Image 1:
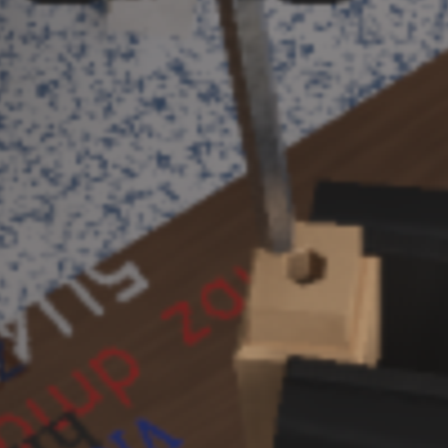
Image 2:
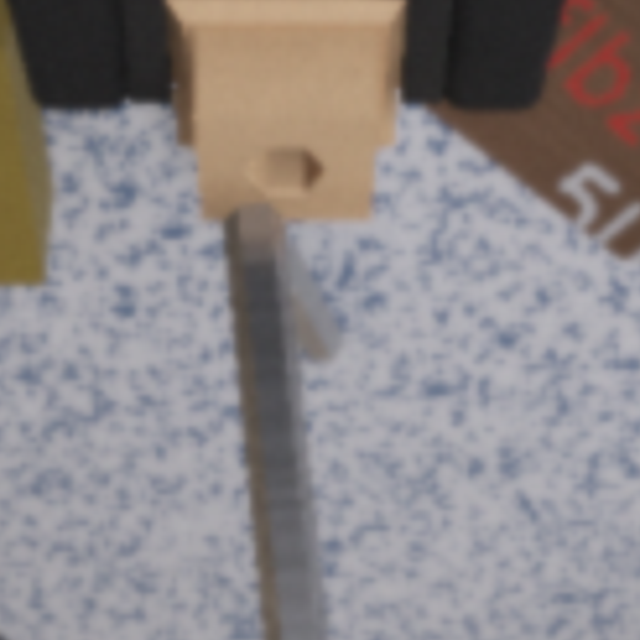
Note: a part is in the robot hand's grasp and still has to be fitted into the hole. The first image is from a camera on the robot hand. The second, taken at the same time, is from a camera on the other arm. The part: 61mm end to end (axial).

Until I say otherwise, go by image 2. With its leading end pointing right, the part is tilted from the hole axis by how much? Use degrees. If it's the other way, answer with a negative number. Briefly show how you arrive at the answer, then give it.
Leading end at [252, 216]
20 mm back along its center line: [286, 542]
If it were straight, that would be at [251, 539]
The difference has a component of 35.1 px right
At about 18.2 px/mm, that's 35.1 / 18.2 = 1.9 mm
Its rear end leans asin(1.9 / 20) = 5° that way, so its leading end points left
Final answer: -5
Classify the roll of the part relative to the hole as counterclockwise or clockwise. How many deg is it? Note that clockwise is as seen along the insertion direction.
Unclear from this view: probably between 14° clockwise and 14° counterclockwise. I'd look again from closer, or from another side.
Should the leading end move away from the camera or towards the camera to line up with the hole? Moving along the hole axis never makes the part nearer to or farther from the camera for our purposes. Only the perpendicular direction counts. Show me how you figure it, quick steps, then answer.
Image 2: leading end at [252, 216], hole at [286, 171]
Image 1: leading end at [278, 241], hole at [305, 266]
Let g be the gap along the axis, d the offset away from image 2's camera, and s the offset to the right in image 2
s ≈ -1.9 mm
In image 2 it looks 2.4 mm out along the axis: 0.82 g + 0.58 d + 0.01 s = 2.4
In image 1 it looks -2.3 mm across the axis (right is positive): -0.98 d - 0.19 s = -2.3
Solving: g = 1.0 mm, d = 2.7 mm
Final answer: towards
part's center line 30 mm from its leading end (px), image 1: [243, 23]
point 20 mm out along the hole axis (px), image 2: [286, 500]
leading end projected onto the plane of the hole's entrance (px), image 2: [252, 201]
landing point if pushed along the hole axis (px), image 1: [279, 247]
